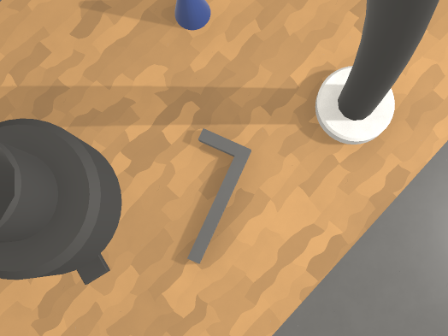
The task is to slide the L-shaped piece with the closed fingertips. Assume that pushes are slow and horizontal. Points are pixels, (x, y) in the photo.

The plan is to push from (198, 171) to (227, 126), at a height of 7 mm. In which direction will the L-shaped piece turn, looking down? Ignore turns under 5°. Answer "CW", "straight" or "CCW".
CW
